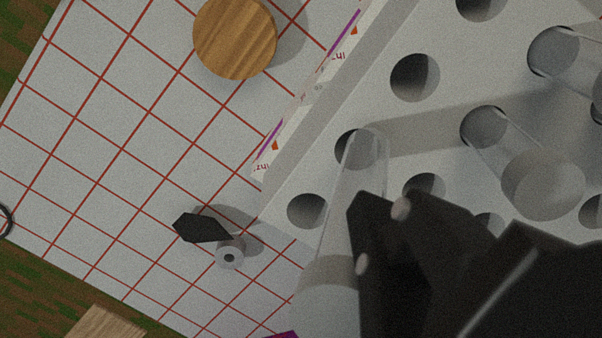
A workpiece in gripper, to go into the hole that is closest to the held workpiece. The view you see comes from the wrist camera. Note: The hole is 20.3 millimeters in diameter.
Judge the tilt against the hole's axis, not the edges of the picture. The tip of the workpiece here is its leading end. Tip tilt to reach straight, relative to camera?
4.4° toward the camera.
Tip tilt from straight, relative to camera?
4.4° away from the camera.
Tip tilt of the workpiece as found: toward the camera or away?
As found, the tip is tilted 4.4° away from the camera.
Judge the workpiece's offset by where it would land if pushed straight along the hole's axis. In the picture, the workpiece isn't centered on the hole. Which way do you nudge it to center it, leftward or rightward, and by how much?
Leftward, 4.8 mm
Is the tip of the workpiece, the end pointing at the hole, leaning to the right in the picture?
Yes
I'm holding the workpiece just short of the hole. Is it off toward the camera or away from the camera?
It's off toward the camera.
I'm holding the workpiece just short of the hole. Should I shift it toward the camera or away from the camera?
I should shift it away from the camera.
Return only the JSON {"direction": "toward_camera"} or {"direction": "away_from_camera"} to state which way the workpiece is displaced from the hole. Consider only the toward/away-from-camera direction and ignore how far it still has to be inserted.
{"direction": "toward_camera"}
